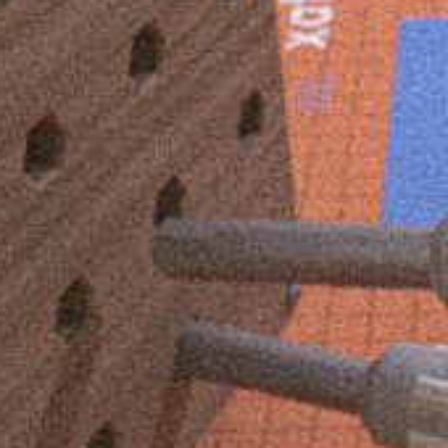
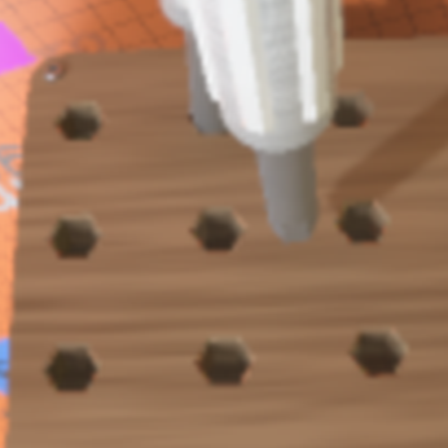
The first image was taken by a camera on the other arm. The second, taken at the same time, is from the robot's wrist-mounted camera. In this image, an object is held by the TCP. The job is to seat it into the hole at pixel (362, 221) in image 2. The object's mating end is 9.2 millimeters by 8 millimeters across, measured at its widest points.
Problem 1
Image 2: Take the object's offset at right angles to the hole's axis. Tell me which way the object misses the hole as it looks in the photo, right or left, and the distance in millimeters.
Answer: Left, 13 millimeters
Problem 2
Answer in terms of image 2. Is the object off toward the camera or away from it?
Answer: toward
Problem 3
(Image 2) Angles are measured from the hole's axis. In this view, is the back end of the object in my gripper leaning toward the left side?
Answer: Yes
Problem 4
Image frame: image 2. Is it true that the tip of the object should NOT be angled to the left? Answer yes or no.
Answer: no
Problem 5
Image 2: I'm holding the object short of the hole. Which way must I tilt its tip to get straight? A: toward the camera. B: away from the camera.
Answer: A
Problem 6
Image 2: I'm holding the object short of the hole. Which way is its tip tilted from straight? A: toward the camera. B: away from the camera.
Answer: B
